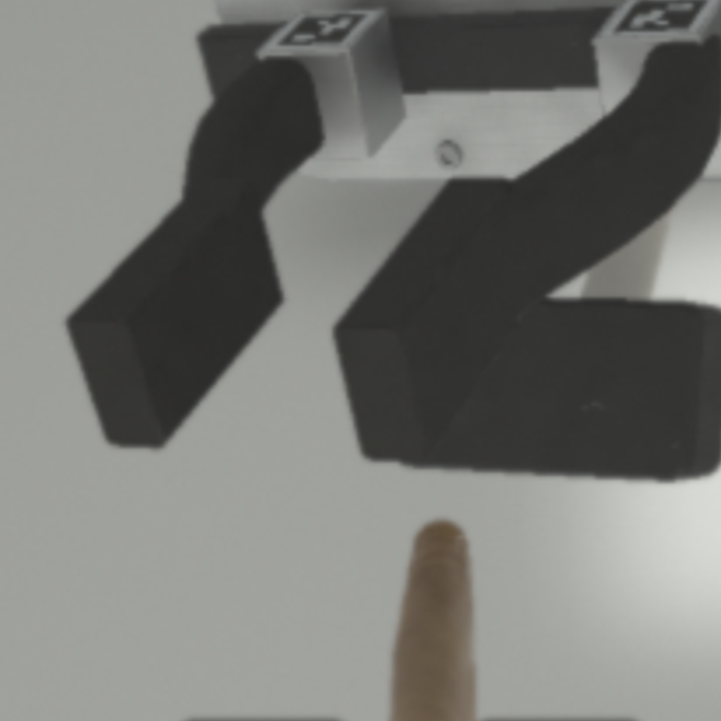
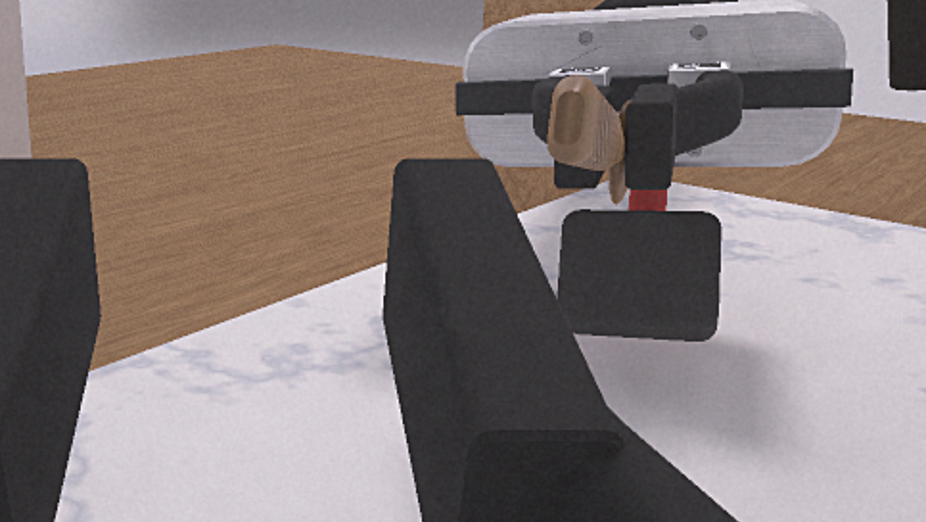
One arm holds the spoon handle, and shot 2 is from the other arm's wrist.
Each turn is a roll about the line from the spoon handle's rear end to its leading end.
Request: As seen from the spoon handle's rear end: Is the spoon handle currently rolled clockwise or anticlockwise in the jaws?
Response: anticlockwise

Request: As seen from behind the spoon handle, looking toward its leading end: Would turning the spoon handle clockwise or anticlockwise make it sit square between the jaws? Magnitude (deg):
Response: clockwise, 6°

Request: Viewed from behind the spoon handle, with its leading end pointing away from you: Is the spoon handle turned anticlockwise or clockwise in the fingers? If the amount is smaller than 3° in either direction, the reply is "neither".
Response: anticlockwise
